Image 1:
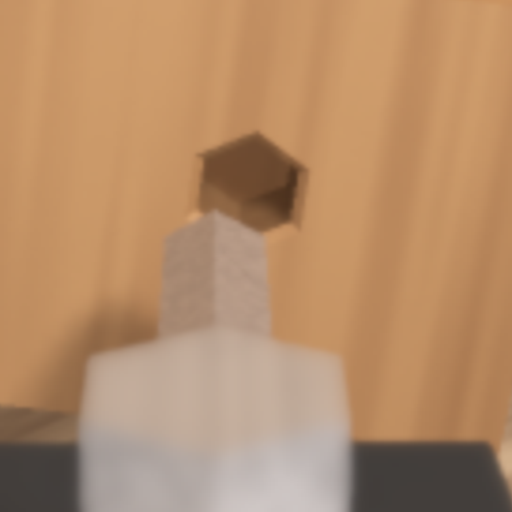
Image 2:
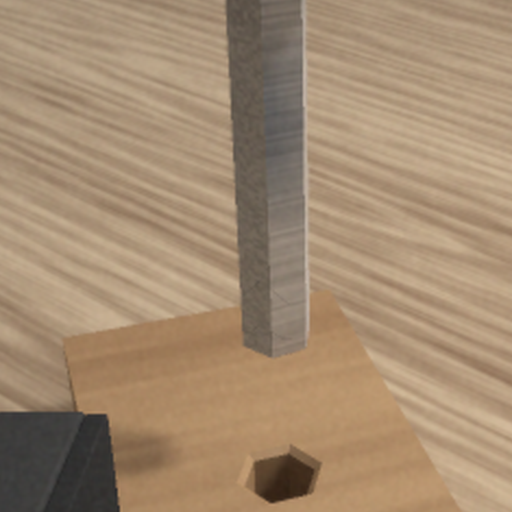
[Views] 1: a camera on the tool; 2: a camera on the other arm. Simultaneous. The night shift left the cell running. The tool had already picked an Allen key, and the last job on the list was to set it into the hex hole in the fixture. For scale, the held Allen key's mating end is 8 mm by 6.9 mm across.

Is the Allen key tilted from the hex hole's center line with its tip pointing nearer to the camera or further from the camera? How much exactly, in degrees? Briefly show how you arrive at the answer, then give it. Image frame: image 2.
Tip at (276, 340)
30 mm back along its center line: (269, 88)
If it were straight, that would be at (269, 88)
The difference has a component of 0.0 px nearer to the camera
At about 4.16 px/mm, that's 0.0 / 4.16 = 0.0 mm
Its rear end leans asin(0.0 / 30) = 0° that way
So: 0 degrees
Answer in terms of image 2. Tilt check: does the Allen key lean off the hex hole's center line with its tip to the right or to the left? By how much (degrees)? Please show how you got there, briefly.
Tip at (276, 340)
30 mm back along its center line: (269, 88)
If it were straight, that would be at (269, 88)
The difference has a component of 0.0 px to the right
At about 10.44 px/mm, that's 0.0 / 10.44 = 0.0 mm
Its rear end leans asin(0.0 / 30) = 0° that way
So: 0 degrees
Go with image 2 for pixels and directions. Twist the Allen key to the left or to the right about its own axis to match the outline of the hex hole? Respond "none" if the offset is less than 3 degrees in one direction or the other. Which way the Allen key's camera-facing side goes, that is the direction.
Left
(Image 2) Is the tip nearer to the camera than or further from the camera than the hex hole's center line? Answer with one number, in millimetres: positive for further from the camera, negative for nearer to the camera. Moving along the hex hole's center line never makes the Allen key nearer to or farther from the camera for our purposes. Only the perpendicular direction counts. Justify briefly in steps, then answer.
Image 2: tip at (276, 340), hex hole at (279, 473)
Image 1: tip at (214, 260), hex hole at (247, 194)
Let g be the gap along the axis, d the offset away from image 2's camera, and s the offset to the right in image 2
s ≈ 0.1 mm
In image 2 it looks 14.6 mm out along the axis: 0.73 g + 0.68 d = 14.6
In image 1 it looks -2.5 mm across the axis (right is positive): -0.9 d + 0.43 s = -2.5
Solving: g = 17.4 mm, d = 2.8 mm
So: 2.8
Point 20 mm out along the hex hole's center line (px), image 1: (252, 291)
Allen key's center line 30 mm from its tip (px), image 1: (215, 459)
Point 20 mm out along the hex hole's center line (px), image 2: (275, 335)
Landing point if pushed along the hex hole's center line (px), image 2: (280, 456)
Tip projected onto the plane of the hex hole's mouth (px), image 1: (214, 179)
